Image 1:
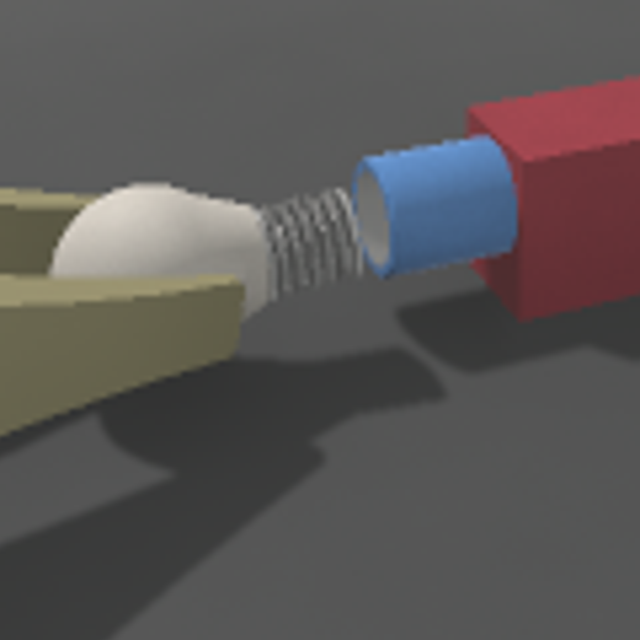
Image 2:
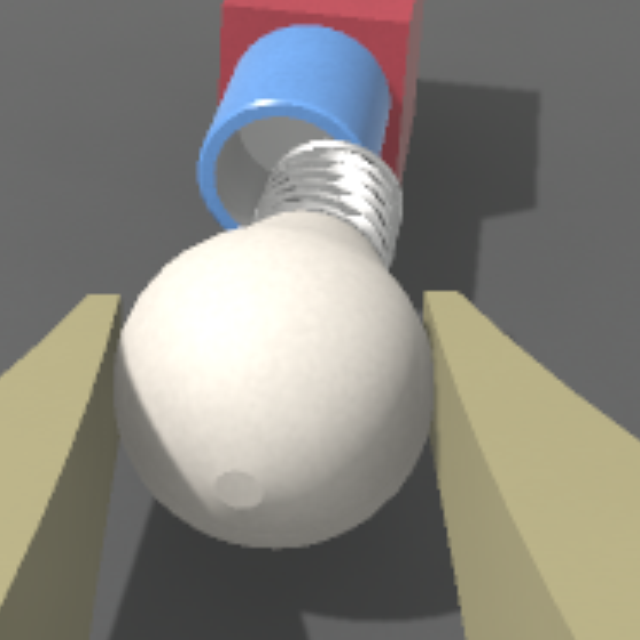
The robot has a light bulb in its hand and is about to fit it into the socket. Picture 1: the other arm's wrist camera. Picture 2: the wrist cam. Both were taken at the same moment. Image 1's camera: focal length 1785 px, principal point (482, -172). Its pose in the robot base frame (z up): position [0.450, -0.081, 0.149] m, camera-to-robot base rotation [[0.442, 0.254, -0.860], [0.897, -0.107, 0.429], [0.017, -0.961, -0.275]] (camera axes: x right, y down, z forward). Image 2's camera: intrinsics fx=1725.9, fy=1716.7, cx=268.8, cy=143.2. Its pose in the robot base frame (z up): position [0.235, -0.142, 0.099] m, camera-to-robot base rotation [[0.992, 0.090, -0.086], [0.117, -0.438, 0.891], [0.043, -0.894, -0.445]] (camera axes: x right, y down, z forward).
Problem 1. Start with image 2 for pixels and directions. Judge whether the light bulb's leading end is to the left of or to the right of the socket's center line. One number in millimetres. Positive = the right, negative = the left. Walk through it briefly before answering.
Leading end at (335, 196), socket at (283, 180)
Gap along the axis ≈ 5.9 mm
Pushed straight in, it lands at (342, 169)
Its miss has a component of 53.5 px to the right
Scale that way ≈ 9.8 px/mm
Offset = 53.5 / 9.8 = 5.5 mm
=> 5.5
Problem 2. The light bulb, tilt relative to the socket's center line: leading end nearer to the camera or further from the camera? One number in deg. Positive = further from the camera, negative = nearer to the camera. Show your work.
Leading end at (335, 196)
30 mm back along its center line: (274, 381)
If it were straight, that would be at (293, 362)
The difference has a component of 24.7 px further from the camera
At about 9.9 px/mm, that's 24.7 / 9.9 = 2.5 mm
Its rear end leans asin(2.5 / 30) = 5° that way, so its leading end points nearer to the camera
=> -5
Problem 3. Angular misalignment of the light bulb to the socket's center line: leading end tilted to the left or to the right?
right
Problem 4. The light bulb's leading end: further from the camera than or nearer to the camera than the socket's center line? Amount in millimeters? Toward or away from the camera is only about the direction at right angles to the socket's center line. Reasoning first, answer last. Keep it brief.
Image 2: leading end at (335, 196), socket at (283, 180)
Image 1: leading end at (349, 231), socket at (372, 218)
Let g be the gap along the axis, d the offset away from image 2's camera, and s the offset to the right in image 2
s ≈ 5.5 mm
In image 2 it looks -0.1 mm out along the axis: 0.48 g + 0.88 d - 0.03 s = -0.1
In image 1 it looks 3.7 mm out along the axis: 0.95 g + 0.21 d - 0.24 s = 3.7
Solving: g = 6.0 mm, d = -3.2 mm
=> 3.2 mm nearer
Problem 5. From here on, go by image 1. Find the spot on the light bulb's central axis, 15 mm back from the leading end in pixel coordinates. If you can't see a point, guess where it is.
(250, 255)
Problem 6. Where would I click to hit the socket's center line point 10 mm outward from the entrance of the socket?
(310, 230)
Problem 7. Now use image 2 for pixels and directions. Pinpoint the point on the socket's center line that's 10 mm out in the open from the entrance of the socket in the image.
(269, 226)
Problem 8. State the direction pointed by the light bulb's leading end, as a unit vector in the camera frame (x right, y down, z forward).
[0.20, -0.49, 0.84]
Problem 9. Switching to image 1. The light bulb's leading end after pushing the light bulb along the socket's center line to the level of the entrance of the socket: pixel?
(386, 224)
